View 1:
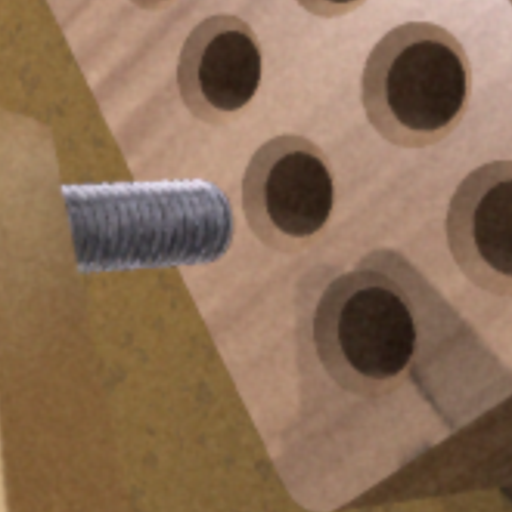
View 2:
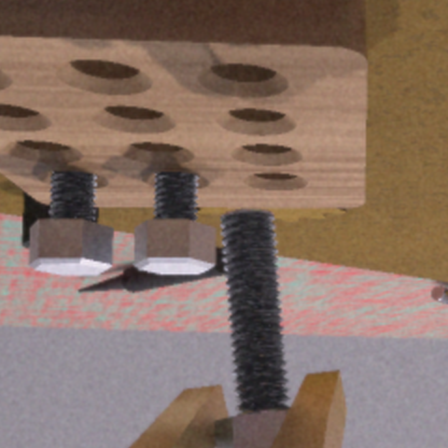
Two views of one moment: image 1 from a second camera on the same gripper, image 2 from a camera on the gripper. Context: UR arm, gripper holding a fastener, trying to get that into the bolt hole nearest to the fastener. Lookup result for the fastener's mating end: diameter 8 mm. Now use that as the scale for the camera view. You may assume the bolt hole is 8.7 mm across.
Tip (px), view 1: (205, 221)
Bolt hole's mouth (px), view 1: (287, 193)
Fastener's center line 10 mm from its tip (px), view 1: (124, 226)
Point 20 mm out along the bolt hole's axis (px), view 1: (149, 185)
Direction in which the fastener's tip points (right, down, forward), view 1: [0.82, 0.03, 0.57]
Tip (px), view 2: (247, 215)
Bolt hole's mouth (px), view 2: (256, 122)
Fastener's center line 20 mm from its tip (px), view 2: (258, 349)
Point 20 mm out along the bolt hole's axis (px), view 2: (256, 249)
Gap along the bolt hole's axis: 15.8 mm
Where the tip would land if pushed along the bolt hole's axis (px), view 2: (248, 112)
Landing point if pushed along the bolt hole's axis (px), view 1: (313, 225)
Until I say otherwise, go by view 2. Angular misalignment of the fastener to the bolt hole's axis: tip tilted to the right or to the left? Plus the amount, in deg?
5° left
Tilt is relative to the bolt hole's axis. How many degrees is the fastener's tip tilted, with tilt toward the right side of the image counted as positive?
-5°
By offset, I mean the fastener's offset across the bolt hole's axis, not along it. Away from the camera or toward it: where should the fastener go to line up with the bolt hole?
Away from it
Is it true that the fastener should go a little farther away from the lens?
Yes
